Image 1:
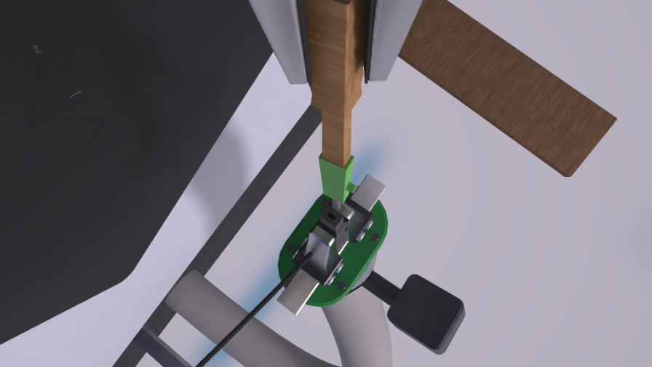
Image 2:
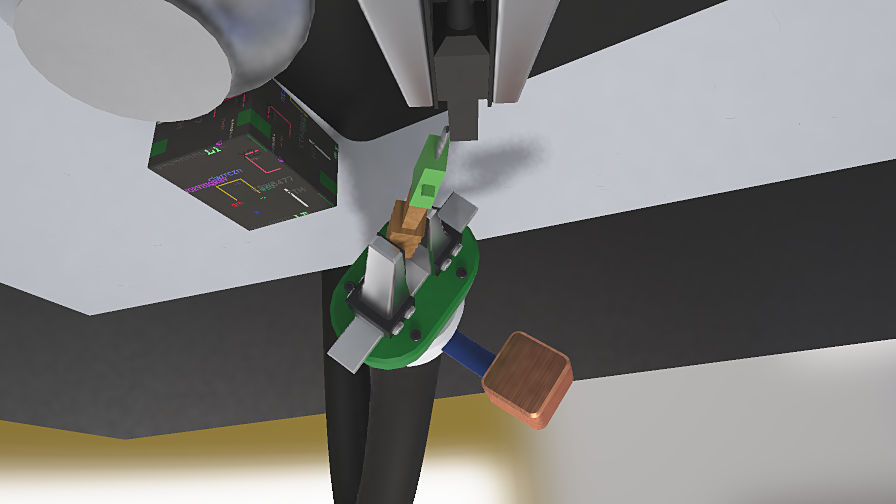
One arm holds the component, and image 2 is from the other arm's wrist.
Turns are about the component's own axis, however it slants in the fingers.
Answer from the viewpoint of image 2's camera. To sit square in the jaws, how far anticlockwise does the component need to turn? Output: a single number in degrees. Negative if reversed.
-30

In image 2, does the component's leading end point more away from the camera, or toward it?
toward
